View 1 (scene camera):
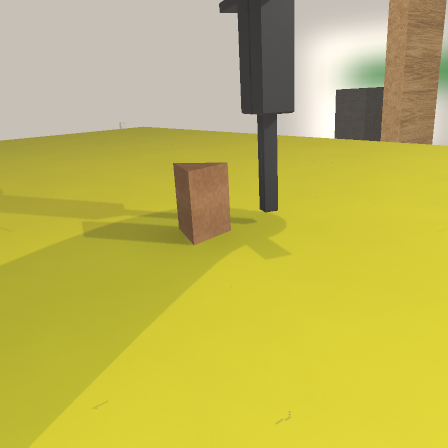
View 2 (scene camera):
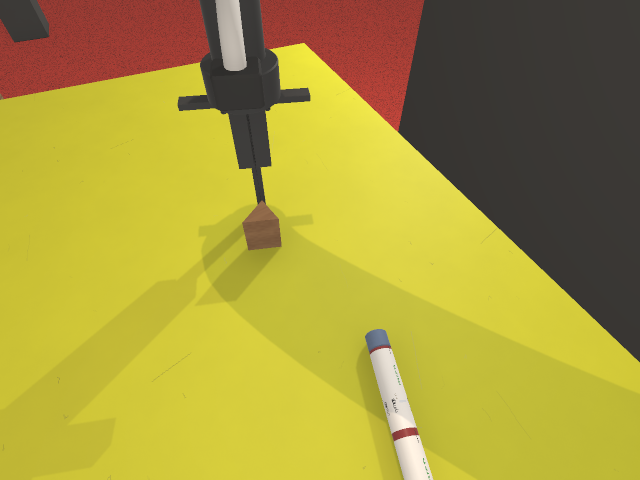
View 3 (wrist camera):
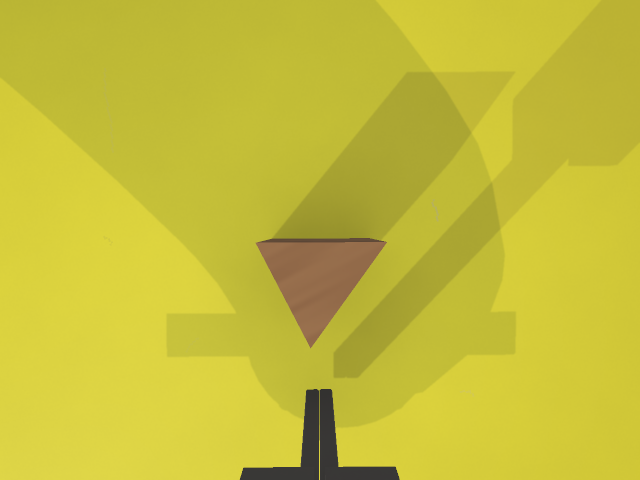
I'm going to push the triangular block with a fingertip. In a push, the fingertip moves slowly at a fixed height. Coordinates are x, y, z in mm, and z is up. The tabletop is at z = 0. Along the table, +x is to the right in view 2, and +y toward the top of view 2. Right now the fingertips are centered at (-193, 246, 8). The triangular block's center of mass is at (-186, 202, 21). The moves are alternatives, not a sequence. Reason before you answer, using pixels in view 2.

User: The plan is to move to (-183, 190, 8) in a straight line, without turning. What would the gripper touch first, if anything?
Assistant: Path of the gripper's tip: (261, 205) to (266, 244)
Height above the table: 8 mm to 8 mm
After 22 mm, a finger hits the triangular block at (265, 222).
Answer: The triangular block

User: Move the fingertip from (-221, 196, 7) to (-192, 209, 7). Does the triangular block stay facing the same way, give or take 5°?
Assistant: Center of mass: (263, 228)
Path: (229, 240) to (260, 231)
Looking along the push, its line passes 9 mm left of the center of mass.
Pushing on the left turns it clockwise.
Answer: No.
